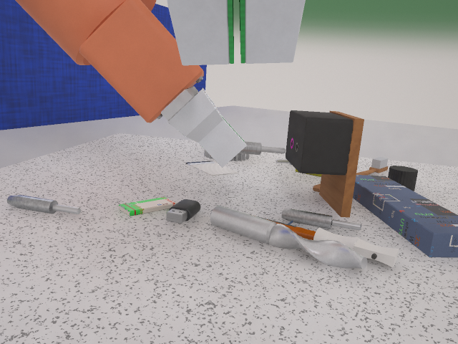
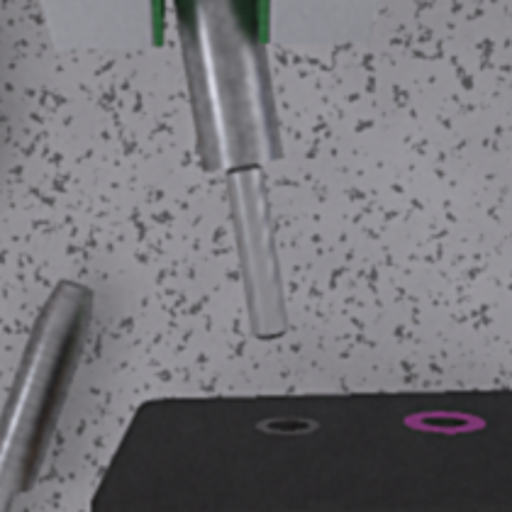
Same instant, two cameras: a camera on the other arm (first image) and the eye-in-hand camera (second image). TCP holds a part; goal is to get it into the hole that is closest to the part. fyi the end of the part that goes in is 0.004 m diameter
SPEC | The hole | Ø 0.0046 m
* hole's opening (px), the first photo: (296, 147)
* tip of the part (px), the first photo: (284, 151)
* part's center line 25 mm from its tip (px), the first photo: (250, 148)
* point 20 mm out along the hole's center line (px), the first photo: (268, 145)
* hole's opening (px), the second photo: (287, 425)
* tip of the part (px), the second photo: (271, 336)
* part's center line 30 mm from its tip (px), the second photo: (223, 46)
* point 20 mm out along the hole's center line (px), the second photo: (282, 229)
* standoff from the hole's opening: 8.8 mm
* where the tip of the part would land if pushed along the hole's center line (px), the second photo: (273, 419)
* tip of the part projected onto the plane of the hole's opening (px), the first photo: (296, 151)

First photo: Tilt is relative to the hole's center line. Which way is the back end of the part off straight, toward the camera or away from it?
Toward the camera, by 8°.

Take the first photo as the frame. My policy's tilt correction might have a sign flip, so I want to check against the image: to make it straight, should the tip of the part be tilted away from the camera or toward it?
The tip should be tilted toward the camera.

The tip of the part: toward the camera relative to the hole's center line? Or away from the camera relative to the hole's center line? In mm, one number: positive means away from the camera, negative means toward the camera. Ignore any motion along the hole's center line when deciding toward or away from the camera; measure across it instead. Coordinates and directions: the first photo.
-0.7

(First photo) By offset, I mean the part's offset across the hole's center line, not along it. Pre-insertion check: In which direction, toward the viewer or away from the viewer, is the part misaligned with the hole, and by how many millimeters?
Toward the viewer, 0.7 mm

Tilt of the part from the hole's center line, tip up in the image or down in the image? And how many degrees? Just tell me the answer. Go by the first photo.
down, 2°

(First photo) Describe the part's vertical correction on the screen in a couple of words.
Move it up

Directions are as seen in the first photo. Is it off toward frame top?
No
